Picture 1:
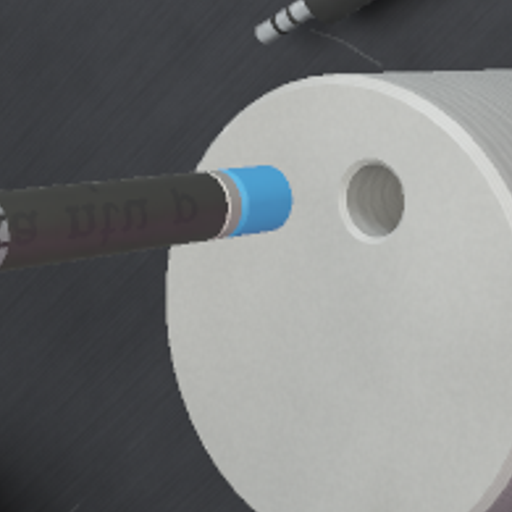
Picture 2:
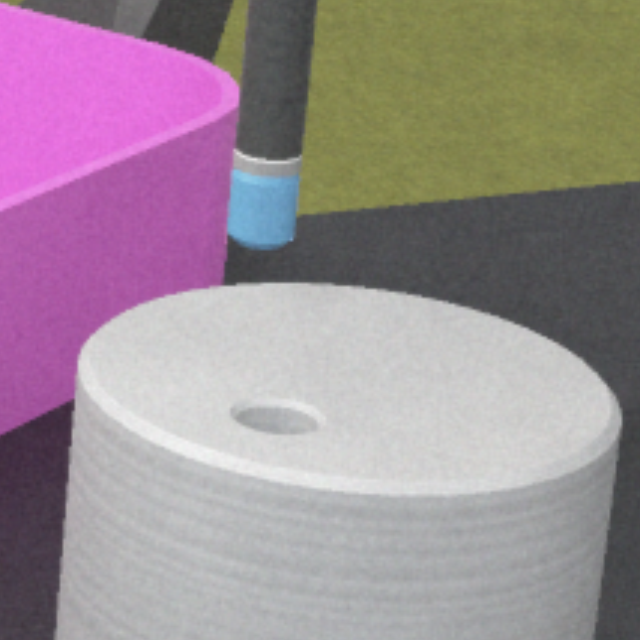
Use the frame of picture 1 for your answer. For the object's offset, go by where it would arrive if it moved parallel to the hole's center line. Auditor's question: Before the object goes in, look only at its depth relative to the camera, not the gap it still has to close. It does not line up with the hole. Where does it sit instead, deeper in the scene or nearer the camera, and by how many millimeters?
Nearer the camera, 4.0 mm
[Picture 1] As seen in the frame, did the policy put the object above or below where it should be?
Above
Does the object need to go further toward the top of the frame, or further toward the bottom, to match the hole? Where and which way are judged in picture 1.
Further toward the bottom
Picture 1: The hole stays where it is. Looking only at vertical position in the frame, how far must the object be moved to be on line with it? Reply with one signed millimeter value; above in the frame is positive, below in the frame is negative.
-2.0 mm
